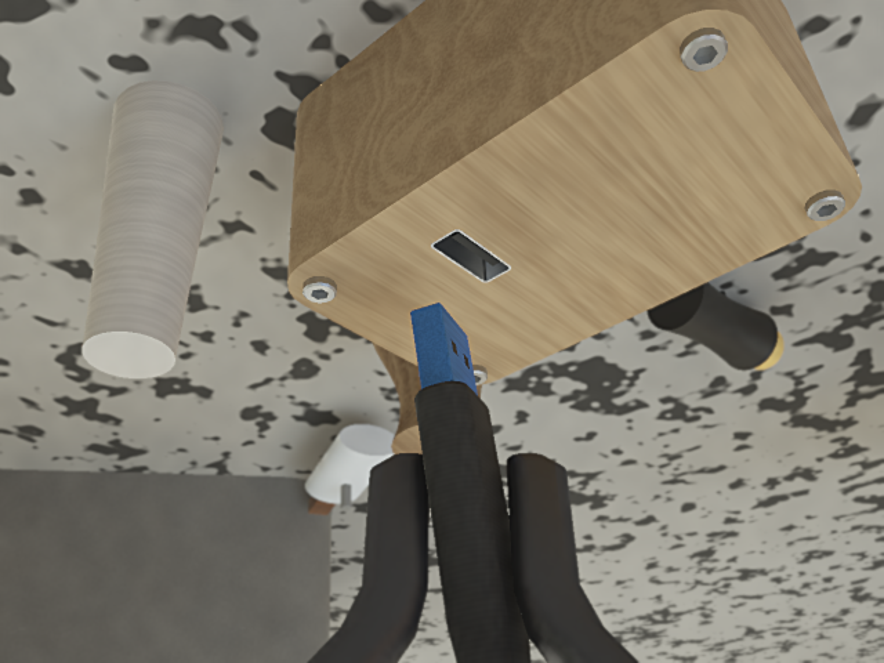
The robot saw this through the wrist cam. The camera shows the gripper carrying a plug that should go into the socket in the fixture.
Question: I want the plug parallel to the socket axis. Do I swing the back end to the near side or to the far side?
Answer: near side

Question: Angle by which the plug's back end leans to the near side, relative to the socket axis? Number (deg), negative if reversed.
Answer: -7

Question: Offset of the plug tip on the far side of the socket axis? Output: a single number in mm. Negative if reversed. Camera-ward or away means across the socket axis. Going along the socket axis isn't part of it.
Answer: 1.1

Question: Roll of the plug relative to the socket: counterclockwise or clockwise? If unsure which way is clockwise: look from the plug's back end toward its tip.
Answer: clockwise

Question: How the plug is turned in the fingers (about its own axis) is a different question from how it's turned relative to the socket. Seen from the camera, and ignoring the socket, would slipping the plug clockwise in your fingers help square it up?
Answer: Yes

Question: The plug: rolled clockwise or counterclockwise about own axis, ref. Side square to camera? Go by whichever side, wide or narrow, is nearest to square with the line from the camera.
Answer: counterclockwise

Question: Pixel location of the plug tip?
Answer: (439, 323)

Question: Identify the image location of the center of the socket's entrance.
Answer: (471, 257)

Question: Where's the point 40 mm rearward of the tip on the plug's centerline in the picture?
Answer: (487, 613)

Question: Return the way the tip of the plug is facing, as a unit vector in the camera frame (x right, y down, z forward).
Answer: [-0.15, -0.88, 0.45]

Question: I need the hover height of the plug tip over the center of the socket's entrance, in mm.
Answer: 10.5 mm

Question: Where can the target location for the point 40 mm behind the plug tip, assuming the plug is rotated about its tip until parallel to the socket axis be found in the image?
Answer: (457, 608)

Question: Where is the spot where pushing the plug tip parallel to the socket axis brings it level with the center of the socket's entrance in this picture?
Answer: (435, 264)

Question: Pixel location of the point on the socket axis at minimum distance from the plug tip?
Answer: (477, 315)
